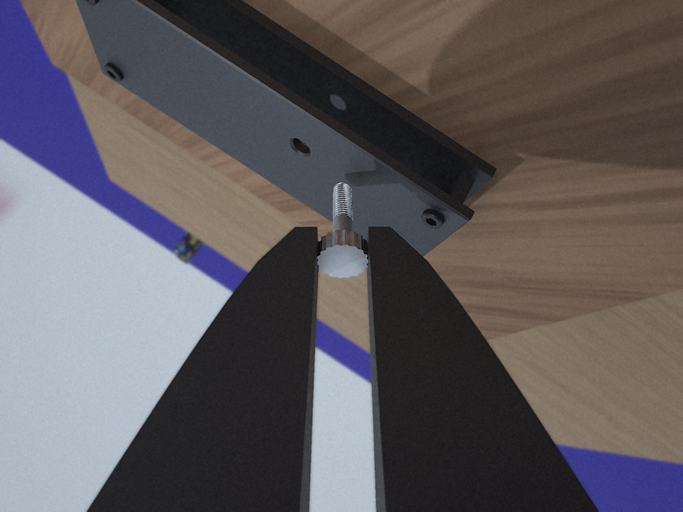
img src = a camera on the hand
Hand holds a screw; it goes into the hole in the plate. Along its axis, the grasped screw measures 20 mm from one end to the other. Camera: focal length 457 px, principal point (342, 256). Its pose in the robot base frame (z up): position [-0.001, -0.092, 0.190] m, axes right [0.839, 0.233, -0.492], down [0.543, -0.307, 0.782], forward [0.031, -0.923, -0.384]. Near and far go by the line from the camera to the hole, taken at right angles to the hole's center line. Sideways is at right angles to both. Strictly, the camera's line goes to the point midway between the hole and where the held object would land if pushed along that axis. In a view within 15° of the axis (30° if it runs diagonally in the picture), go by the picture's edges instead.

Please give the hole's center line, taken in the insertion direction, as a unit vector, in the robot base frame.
[0.00, 0.00, -1.00]
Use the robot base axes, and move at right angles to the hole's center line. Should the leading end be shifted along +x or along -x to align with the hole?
-x
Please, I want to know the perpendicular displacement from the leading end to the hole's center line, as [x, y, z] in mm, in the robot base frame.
[-12.3, 0.9, 0.0]
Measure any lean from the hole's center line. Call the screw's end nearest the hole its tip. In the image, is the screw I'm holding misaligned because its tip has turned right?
No
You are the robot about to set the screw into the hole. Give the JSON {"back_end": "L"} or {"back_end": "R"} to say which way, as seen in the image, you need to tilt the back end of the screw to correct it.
{"back_end": "L"}
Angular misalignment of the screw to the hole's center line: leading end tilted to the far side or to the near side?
Far side
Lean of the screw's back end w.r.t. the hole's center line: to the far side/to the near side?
Near side
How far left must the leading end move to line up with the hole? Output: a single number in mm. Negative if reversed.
12.3
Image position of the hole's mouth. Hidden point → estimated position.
(300, 147)
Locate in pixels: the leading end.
(342, 189)
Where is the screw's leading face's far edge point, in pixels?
(339, 195)
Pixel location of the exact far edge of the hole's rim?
(297, 152)
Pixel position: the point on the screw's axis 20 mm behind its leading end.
(342, 260)
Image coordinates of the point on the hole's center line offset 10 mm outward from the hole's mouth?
(274, 181)
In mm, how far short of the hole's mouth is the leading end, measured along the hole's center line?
2.3 mm
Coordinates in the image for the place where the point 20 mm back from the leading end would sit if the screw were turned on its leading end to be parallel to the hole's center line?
(292, 263)
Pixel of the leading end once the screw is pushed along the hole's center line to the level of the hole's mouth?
(347, 181)
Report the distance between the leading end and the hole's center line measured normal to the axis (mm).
12.3 mm
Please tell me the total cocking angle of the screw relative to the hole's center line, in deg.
33 degrees
